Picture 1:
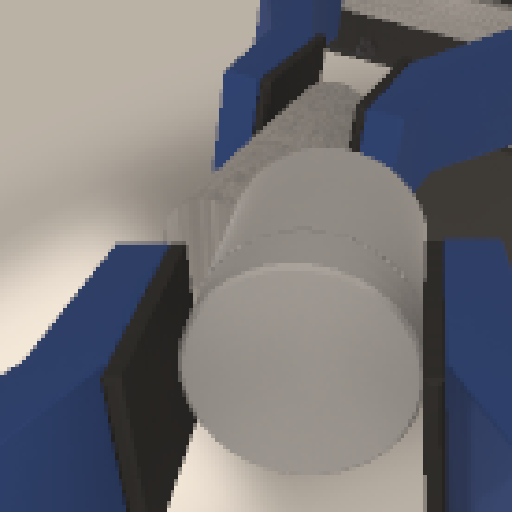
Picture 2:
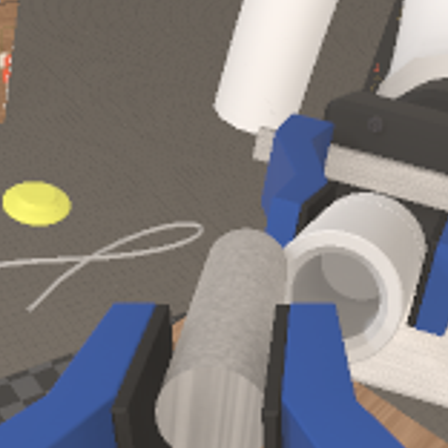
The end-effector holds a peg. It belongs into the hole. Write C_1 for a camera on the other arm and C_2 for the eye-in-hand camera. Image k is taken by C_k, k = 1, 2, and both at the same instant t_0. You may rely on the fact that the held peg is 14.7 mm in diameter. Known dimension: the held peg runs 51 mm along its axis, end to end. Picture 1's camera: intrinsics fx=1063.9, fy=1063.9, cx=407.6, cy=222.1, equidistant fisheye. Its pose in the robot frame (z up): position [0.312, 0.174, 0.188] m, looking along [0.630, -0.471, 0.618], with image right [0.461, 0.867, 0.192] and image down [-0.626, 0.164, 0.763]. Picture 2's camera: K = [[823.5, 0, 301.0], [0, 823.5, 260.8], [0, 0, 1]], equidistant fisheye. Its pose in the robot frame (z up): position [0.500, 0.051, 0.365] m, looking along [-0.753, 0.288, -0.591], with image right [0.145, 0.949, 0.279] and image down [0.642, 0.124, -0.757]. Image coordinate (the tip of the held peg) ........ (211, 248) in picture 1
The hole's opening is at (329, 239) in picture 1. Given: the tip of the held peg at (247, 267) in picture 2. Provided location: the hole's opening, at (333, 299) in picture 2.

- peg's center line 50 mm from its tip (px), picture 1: (332, 122)
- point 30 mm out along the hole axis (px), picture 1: (346, 160)
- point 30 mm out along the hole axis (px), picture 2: (287, 364)
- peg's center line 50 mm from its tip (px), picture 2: (213, 414)
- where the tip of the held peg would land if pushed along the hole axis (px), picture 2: (250, 263)
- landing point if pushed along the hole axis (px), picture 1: (208, 255)

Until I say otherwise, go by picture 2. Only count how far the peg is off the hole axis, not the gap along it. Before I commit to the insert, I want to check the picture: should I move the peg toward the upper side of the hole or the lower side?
Move it toward the lower side in the picture.

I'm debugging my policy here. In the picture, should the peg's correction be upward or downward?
Downward

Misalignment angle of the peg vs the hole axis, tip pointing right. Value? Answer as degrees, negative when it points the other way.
-14

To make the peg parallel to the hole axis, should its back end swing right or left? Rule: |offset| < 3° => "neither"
left

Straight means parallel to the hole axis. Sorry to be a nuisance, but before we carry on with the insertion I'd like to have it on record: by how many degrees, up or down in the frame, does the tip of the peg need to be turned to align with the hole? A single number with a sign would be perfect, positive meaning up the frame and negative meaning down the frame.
-5°

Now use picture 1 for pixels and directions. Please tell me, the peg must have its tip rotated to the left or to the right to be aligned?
To the right.

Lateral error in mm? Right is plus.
-15 mm

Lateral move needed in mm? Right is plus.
15 mm
